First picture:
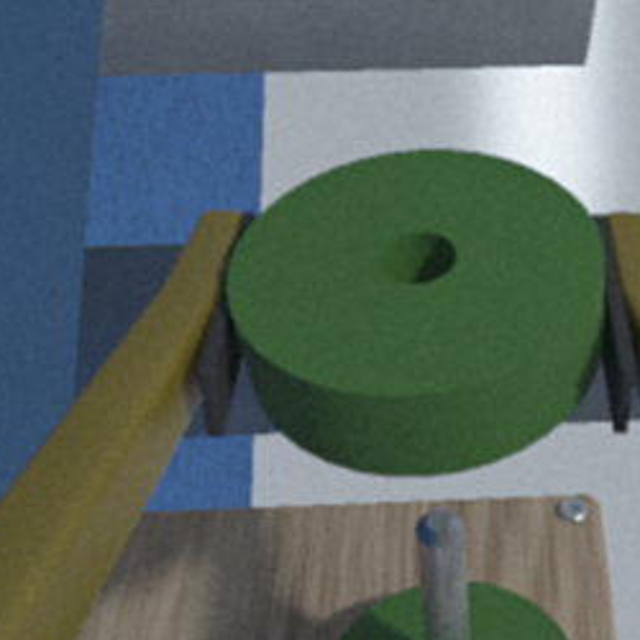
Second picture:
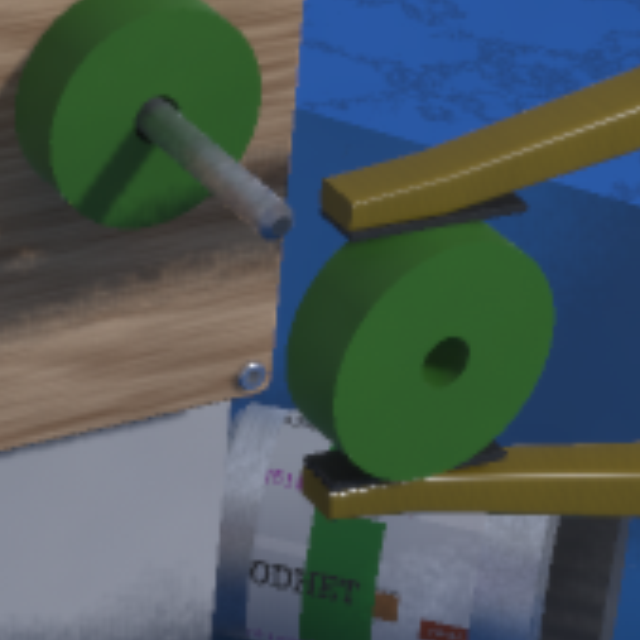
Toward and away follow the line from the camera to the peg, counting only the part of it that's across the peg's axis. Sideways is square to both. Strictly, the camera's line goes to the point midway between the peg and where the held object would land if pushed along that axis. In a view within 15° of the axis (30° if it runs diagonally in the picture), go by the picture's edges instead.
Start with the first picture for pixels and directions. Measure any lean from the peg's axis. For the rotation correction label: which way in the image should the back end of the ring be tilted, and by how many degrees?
Right, 2°
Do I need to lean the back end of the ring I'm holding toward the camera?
No.
